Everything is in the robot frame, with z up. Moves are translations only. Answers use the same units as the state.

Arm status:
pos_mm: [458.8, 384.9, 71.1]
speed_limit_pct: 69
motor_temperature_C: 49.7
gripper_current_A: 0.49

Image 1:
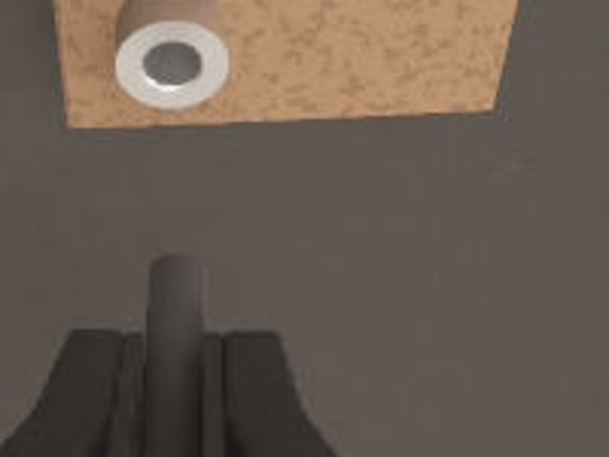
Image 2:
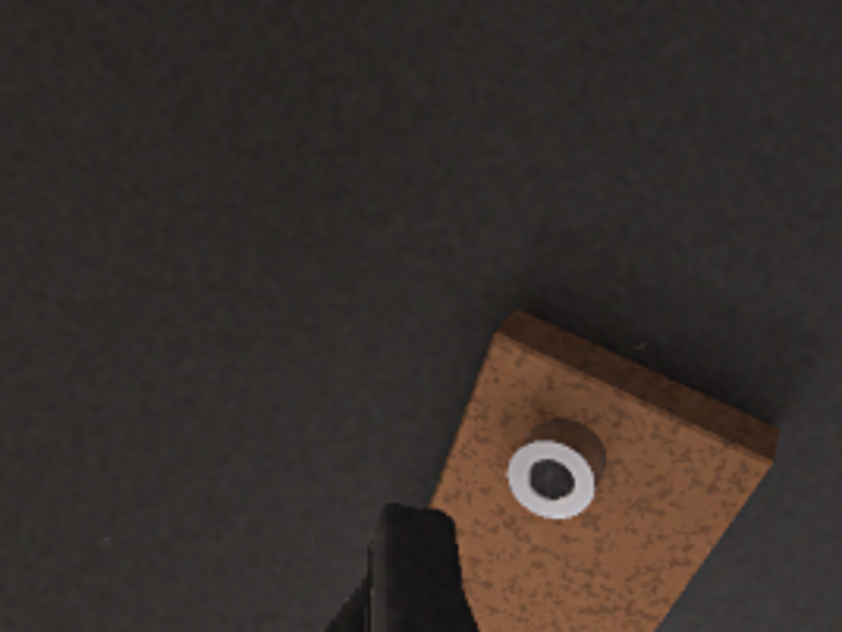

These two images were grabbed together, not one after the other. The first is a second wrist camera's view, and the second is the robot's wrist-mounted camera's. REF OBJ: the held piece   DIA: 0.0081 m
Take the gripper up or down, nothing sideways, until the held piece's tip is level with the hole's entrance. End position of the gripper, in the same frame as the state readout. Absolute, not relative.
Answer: [458.8, 384.9, 41.4]
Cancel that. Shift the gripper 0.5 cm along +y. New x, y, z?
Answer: [458.8, 389.9, 71.1]
